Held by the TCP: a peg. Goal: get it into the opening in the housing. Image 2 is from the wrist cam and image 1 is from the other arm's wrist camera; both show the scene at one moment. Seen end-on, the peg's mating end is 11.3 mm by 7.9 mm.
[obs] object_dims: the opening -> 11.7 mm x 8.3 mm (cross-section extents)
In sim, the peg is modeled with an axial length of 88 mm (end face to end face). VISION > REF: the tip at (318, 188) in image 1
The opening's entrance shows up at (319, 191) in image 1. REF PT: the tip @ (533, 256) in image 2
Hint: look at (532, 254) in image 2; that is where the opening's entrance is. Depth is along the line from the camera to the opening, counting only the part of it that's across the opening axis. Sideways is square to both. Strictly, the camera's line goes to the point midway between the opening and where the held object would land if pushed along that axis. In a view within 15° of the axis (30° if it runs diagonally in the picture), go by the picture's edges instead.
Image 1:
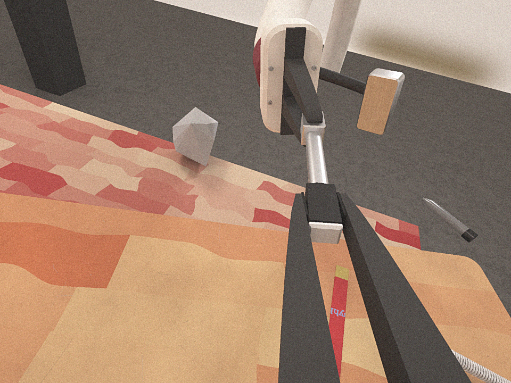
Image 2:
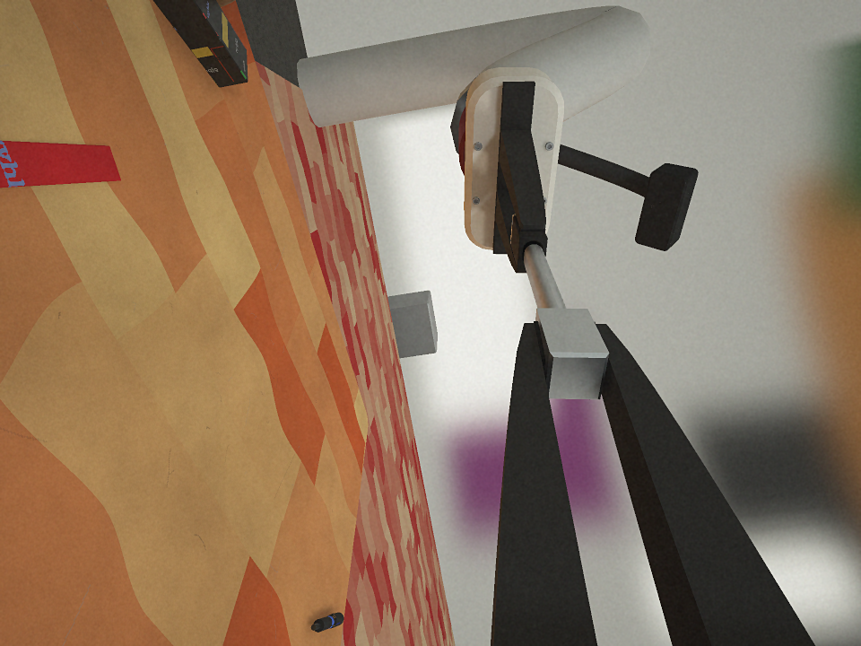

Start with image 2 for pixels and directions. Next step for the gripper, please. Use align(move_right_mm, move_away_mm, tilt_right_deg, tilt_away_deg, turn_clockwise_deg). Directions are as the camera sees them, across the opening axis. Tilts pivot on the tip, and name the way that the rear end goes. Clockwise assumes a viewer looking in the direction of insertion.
align(0.0, 0.0, 0, 0, 0)
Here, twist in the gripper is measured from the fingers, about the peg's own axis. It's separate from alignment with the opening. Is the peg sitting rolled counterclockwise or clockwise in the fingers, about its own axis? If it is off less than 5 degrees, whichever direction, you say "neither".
neither
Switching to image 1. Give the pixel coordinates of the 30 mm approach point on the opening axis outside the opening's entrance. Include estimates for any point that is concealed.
(316, 162)
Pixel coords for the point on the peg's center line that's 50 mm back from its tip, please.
(314, 143)
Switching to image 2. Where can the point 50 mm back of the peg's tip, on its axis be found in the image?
(552, 312)
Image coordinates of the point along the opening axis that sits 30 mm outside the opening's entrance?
(542, 283)
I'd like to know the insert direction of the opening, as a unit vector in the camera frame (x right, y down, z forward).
[0.05, -0.49, 0.87]
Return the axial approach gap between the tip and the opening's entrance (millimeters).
3 mm
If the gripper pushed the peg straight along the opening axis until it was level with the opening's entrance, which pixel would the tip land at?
(532, 254)
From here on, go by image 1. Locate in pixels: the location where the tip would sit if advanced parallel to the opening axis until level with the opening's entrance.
(319, 191)
